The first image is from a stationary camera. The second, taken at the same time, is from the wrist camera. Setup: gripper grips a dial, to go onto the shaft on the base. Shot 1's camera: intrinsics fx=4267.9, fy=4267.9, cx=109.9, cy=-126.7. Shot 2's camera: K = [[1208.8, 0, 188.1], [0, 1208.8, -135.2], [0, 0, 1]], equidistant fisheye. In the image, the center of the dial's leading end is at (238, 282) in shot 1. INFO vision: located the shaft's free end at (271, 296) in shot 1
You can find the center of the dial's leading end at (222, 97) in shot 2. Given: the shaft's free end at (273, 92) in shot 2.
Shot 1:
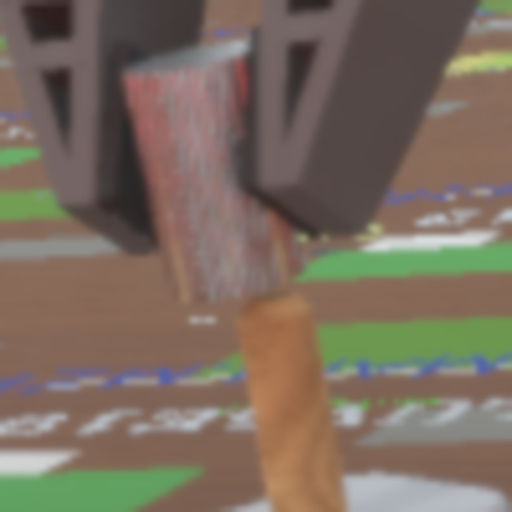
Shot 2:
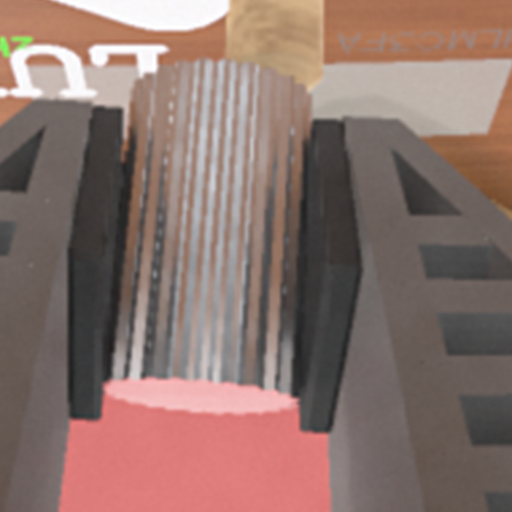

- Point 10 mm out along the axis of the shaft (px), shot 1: (254, 201)
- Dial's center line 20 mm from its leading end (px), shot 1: (197, 94)
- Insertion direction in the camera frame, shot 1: [0.18, 0.98, 0.09]
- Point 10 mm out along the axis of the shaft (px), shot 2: (270, 209)
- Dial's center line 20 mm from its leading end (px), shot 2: (202, 346)
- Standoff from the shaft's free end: 1.4 mm
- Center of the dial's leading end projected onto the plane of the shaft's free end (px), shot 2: (222, 81)
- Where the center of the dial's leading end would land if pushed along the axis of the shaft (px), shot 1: (240, 296)
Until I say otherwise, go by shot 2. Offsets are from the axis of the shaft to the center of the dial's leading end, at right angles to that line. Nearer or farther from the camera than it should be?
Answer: nearer
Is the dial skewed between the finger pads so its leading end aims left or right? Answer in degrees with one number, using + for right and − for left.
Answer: 1
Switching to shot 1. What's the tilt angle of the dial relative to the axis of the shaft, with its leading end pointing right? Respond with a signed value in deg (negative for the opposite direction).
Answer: 2
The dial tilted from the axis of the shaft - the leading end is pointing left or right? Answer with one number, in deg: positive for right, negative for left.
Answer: 2
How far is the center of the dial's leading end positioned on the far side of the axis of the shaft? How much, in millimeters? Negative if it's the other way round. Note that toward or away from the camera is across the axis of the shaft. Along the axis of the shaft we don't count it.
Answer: 3.2
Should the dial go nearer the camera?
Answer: Yes
